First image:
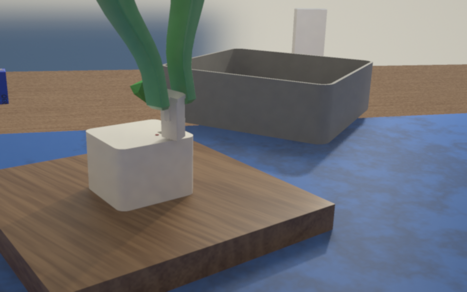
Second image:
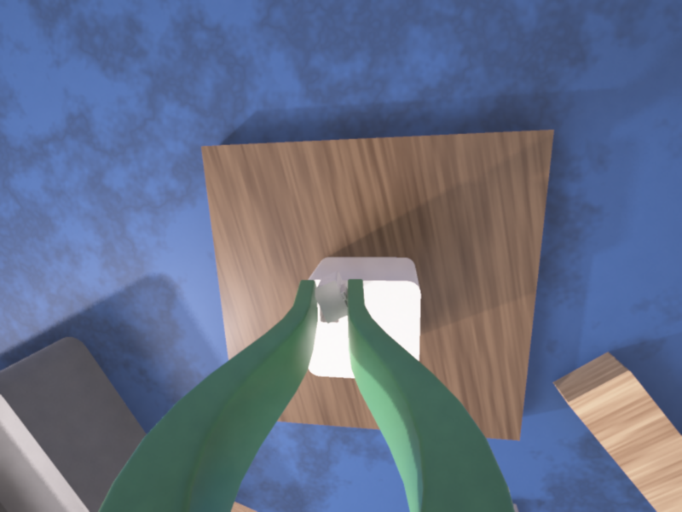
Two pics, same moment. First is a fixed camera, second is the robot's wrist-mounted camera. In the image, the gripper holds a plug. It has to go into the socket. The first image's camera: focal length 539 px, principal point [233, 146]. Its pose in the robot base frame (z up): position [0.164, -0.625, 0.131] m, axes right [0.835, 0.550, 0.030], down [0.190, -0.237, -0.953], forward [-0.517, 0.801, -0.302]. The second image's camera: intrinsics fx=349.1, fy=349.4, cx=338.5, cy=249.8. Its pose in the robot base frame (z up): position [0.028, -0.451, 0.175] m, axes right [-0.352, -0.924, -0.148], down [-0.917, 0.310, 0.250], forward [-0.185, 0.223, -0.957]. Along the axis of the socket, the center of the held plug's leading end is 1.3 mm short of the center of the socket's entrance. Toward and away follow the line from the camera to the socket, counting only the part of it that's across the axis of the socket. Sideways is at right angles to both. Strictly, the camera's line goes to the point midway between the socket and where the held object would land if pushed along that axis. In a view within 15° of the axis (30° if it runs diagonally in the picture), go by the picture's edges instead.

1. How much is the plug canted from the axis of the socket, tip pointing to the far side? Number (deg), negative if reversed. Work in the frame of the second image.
11
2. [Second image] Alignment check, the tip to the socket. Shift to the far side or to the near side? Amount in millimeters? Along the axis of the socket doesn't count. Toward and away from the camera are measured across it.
far side, 11 mm
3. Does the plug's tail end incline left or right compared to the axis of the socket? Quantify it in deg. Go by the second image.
right, 3°
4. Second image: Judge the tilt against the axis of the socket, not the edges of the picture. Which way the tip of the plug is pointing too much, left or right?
It points too much to the left.
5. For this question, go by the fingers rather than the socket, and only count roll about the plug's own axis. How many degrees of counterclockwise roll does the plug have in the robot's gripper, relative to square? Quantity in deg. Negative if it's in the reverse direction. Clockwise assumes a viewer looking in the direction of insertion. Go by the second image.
23
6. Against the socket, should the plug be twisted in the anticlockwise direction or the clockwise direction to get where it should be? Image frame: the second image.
clockwise
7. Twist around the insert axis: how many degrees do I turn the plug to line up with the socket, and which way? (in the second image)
23°, clockwise
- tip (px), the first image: [173, 136]
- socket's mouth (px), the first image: [167, 133]
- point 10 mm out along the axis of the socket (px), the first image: [167, 115]
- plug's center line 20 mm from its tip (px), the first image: [172, 101]
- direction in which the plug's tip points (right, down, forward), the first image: [-0.03, 0.88, 0.48]
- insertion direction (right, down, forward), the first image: [-0.03, 0.95, 0.30]
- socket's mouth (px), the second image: [329, 310]
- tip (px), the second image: [334, 286]
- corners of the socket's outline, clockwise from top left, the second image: [318, 297], [338, 297], [339, 322], [320, 322]
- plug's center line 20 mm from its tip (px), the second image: [332, 299]
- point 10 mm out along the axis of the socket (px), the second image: [324, 321]
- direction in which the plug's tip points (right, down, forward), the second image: [0.03, -0.10, 0.99]
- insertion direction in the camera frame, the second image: [0.15, -0.25, 0.96]
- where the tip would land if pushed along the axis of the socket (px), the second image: [335, 285]
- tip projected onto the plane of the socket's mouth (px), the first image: [173, 138]
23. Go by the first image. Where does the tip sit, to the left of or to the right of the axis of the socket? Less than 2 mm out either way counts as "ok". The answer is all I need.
right
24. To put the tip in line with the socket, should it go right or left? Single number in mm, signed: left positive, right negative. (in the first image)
3
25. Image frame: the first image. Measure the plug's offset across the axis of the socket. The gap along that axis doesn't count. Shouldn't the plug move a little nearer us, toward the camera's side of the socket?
No
